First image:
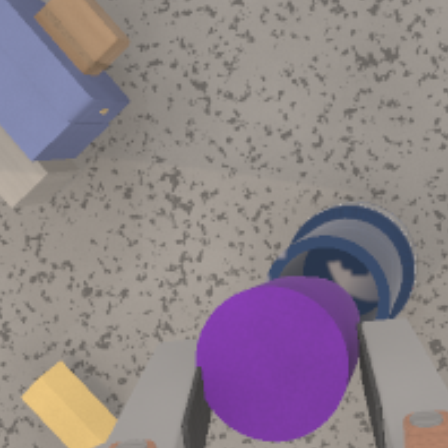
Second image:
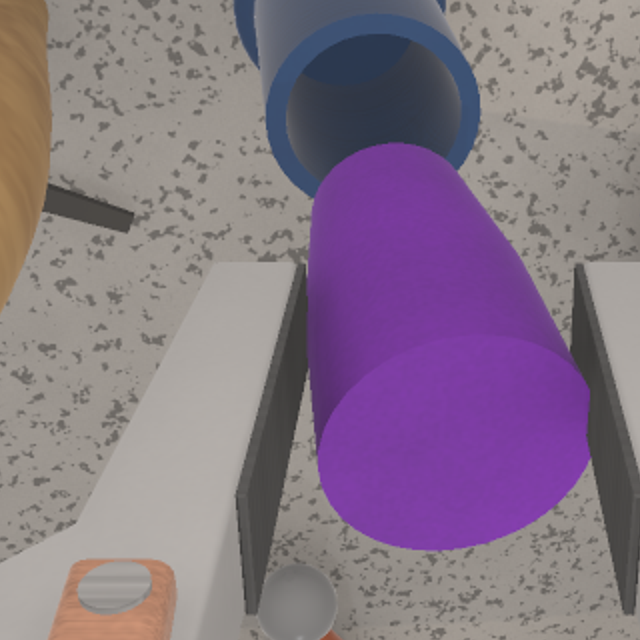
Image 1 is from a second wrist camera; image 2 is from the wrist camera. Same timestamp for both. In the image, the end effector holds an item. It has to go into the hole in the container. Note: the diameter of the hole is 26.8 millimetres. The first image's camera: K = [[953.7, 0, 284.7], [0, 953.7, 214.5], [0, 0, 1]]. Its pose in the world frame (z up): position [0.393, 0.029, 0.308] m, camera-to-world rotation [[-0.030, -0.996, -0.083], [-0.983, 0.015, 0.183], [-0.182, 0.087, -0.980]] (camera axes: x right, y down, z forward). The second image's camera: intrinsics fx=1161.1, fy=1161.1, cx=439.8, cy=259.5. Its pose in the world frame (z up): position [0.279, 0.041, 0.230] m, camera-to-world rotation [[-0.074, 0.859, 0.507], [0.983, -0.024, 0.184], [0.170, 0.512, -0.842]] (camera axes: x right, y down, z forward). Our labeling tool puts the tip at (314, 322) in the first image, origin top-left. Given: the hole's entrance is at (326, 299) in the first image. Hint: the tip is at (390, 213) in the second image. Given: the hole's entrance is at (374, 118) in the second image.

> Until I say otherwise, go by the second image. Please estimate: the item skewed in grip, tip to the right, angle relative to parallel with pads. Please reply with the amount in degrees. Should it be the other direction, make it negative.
-11
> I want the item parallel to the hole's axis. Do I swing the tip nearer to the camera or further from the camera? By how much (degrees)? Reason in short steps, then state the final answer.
Tip at (390, 213)
30 mm back along its center line: (432, 354)
If it were straight, that would be at (427, 346)
The difference has a component of 8.8 px further from the camera
At about 7.42 px/mm, that's 8.8 / 7.42 = 1.2 mm
Its rear end leans asin(1.2 / 30) = 2° that way, so its tip points nearer to the camera
So: 2 deg further
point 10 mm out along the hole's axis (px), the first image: (320, 306)
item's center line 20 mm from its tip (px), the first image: (297, 338)
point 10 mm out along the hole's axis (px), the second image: (383, 146)
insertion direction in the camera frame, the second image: [-0.17, -0.51, 0.84]
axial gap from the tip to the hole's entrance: 30.3 mm
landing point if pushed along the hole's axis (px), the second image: (363, 118)
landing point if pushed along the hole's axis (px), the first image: (332, 299)
